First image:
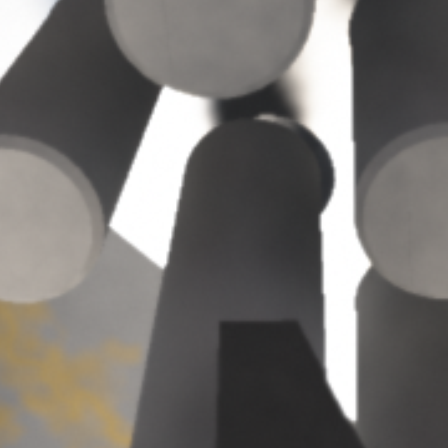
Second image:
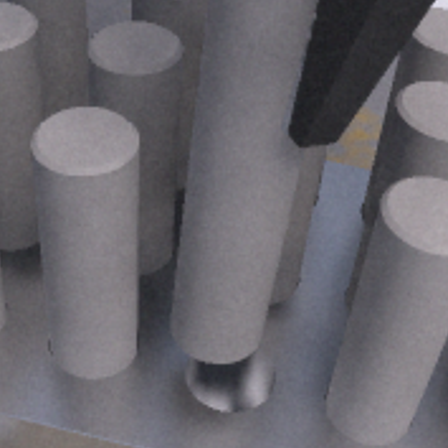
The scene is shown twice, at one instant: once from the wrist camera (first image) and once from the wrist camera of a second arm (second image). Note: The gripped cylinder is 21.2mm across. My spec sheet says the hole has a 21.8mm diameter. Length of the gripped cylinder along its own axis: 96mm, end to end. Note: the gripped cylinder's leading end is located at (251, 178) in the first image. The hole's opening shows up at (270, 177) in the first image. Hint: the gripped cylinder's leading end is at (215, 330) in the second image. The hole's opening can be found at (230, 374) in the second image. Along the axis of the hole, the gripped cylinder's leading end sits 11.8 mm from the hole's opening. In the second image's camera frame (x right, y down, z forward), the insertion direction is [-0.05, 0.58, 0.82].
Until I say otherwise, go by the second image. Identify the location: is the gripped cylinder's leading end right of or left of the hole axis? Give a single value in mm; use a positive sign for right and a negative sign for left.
-4.8

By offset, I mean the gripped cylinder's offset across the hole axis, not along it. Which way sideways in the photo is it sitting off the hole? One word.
left

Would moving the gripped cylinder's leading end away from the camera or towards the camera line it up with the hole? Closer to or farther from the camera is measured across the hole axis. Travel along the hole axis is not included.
towards

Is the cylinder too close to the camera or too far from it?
Too far

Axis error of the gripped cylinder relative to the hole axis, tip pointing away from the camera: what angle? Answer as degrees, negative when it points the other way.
-1

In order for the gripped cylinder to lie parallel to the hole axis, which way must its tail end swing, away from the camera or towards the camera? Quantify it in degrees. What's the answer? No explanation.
towards, 1°

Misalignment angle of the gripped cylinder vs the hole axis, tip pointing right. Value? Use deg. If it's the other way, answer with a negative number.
-2

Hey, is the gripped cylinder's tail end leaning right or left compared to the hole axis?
right
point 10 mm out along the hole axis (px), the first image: (266, 203)
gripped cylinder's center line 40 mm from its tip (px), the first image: (241, 317)
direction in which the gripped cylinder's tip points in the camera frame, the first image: [0.09, -0.59, 0.80]
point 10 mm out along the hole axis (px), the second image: (234, 348)
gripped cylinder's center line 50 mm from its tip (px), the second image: (244, 164)
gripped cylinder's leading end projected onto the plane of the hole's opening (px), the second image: (212, 361)
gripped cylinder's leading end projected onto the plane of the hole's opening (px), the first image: (256, 148)

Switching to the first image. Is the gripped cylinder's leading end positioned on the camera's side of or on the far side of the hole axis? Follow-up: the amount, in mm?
camera's side, 4.8 mm

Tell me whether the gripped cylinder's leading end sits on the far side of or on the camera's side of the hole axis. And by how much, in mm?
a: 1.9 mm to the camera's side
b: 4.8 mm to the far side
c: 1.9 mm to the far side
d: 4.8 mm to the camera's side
d
